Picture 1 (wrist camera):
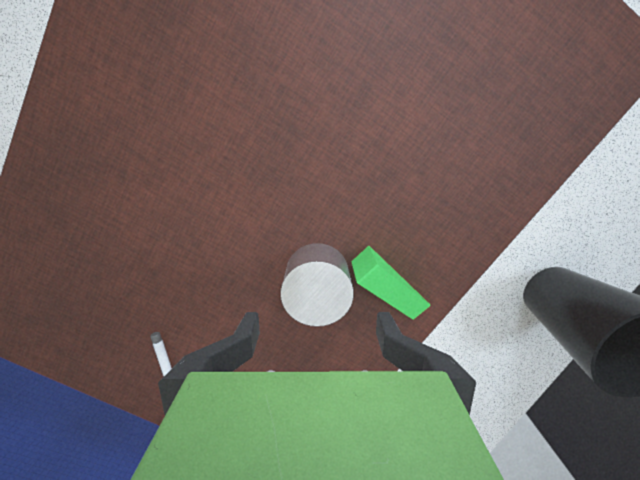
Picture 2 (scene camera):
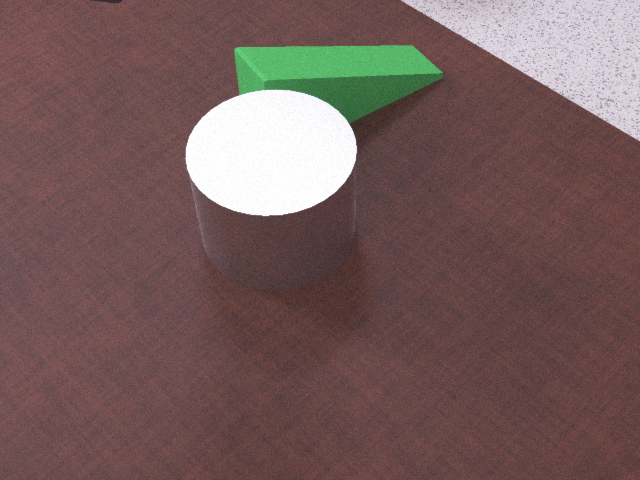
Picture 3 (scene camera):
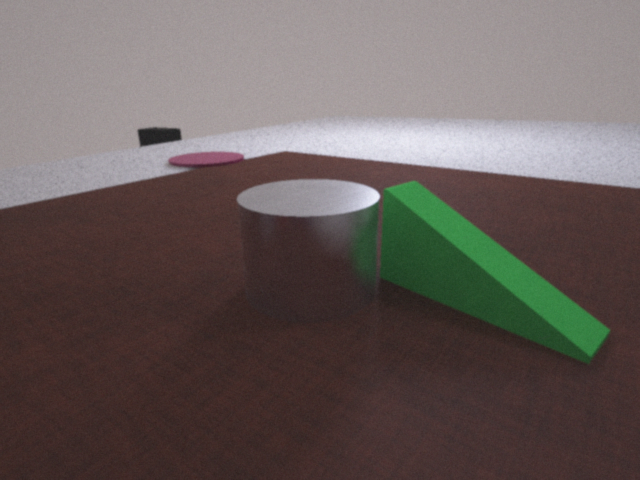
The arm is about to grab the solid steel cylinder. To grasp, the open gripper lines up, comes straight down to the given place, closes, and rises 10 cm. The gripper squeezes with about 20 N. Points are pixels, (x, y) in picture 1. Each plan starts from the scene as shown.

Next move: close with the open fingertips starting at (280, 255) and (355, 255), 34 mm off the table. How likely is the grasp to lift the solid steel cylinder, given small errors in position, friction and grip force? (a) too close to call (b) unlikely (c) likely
b

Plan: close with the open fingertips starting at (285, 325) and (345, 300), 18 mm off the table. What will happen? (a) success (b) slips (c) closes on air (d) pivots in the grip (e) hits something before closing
e

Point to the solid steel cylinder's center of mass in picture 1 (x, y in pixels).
(317, 282)
